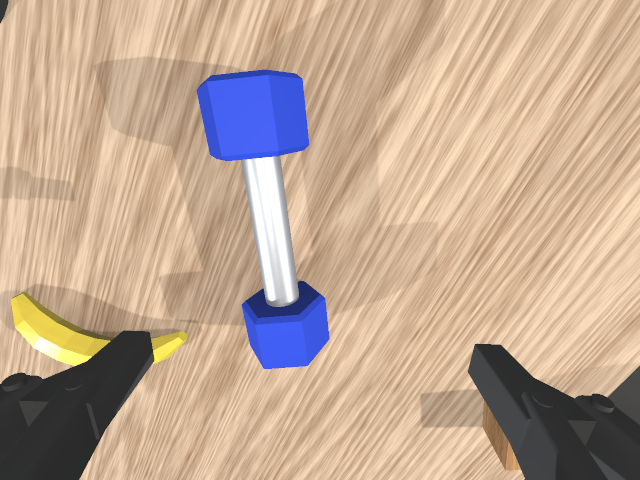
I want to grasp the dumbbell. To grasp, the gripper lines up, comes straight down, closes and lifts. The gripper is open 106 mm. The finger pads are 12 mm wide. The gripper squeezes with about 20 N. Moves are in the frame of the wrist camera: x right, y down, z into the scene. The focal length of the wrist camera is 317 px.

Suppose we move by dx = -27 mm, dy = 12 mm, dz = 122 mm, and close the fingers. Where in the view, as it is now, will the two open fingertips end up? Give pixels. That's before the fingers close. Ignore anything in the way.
(204, 306) and (352, 312)

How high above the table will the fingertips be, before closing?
30 mm

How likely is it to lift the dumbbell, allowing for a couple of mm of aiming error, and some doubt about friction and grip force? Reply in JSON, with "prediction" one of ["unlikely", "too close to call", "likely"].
{"prediction": "unlikely"}

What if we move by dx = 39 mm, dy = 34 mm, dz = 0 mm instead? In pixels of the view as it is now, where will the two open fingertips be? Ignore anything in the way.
(270, 448) and (587, 459)

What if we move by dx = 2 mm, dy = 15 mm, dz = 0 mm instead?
(157, 391) and (475, 403)
